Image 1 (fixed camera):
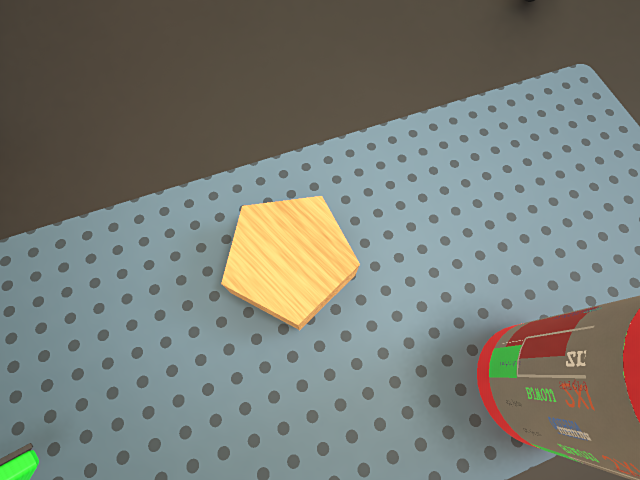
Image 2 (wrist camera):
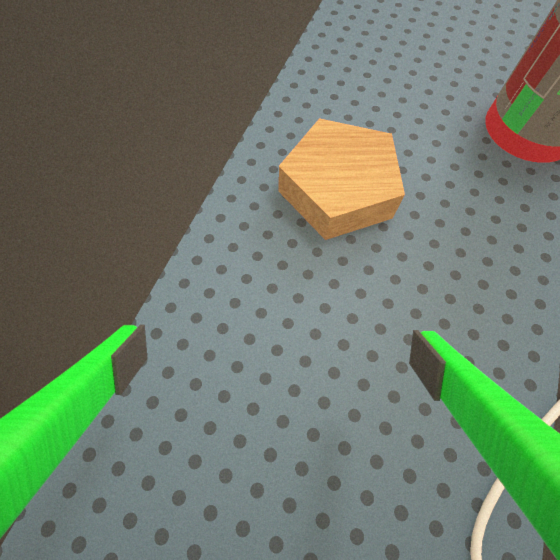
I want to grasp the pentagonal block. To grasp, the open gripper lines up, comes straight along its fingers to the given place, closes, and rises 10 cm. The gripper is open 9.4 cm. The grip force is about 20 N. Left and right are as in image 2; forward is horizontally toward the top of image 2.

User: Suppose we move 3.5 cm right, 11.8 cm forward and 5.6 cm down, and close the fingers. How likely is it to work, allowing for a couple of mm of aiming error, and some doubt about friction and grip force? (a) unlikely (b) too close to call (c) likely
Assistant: c

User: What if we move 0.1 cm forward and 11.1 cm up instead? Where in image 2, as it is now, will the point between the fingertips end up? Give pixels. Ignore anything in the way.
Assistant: [284, 12]

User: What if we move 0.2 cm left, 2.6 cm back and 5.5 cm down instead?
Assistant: [272, 429]

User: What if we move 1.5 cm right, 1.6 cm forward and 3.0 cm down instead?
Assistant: [312, 325]

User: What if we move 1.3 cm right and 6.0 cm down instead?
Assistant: [303, 374]

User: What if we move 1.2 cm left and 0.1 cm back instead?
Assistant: [243, 345]

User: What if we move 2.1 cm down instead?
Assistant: [278, 356]

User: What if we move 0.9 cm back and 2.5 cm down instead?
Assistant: [278, 380]
